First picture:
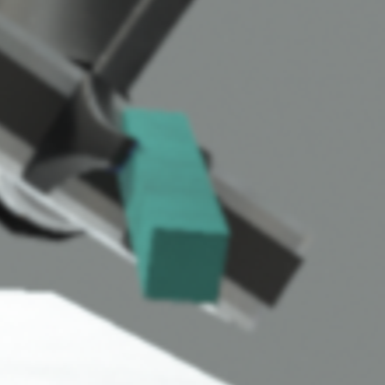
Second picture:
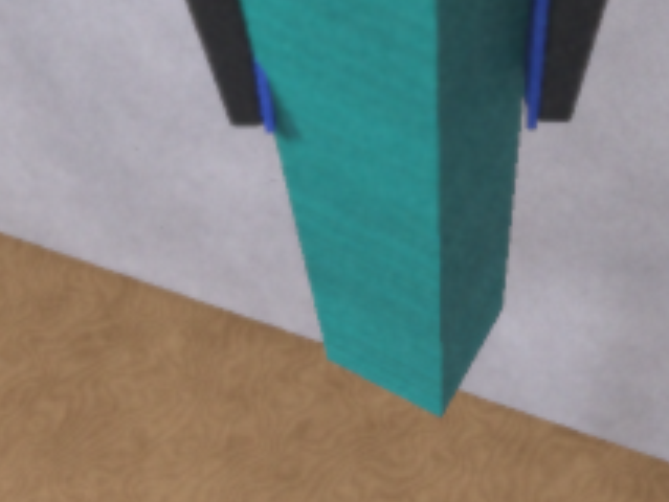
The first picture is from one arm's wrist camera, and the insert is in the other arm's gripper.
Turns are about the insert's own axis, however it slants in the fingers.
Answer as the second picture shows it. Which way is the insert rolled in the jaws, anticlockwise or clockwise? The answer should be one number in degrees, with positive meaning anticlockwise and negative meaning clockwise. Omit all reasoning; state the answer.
-29
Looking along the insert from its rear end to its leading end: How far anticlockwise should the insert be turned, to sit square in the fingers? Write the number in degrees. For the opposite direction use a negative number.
29
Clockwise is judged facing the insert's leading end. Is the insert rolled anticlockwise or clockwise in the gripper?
Anticlockwise
